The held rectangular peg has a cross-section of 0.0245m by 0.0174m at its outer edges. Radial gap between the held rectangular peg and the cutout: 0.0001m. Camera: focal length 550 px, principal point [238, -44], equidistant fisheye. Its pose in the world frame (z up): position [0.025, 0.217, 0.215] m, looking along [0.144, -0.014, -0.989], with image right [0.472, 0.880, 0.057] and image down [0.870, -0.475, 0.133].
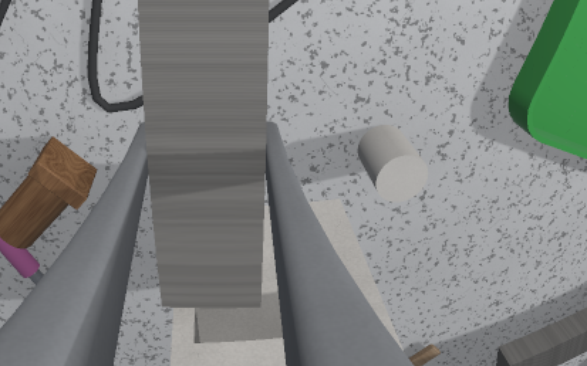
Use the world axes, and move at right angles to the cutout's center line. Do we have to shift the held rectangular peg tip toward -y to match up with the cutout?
No
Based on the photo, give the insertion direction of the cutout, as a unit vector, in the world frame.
[0.90, -0.44, 0.00]
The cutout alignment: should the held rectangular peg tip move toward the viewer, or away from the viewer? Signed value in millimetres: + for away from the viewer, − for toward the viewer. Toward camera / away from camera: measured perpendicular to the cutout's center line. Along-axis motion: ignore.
-9.7
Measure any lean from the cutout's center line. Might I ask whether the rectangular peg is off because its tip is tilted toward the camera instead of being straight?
No
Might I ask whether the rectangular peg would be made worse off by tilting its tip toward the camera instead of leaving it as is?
No
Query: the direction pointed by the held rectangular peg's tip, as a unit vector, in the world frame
[0.88, -0.47, -0.05]
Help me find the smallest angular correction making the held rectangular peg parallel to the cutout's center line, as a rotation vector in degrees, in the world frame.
[-1, -3, 2]
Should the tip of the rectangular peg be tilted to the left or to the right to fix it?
The tip should be tilted to the right.
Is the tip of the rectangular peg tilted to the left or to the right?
The tip is tilted to the left.
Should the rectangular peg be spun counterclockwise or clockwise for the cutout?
Counterclockwise
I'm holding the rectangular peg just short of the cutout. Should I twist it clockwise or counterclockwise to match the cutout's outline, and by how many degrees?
Counterclockwise, 2 degrees.
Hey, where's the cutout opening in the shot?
[244, 316]
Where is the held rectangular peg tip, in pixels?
[211, 285]
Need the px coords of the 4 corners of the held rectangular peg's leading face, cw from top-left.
[167, 262], [257, 263], [260, 307], [161, 307]
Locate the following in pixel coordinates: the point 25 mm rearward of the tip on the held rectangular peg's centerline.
[209, 212]
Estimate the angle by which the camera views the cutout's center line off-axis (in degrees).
45
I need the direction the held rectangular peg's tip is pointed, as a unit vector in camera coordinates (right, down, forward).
[0.00, 0.98, 0.19]
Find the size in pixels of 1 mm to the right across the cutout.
4.0
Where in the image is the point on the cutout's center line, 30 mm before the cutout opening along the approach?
[239, 224]
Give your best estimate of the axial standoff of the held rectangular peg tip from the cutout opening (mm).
3.1
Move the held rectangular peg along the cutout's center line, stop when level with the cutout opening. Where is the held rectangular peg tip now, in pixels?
[212, 293]
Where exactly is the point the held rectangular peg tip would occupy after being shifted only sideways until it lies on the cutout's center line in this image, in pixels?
[243, 307]
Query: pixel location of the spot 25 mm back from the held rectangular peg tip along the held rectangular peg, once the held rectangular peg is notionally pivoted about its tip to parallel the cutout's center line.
[205, 209]
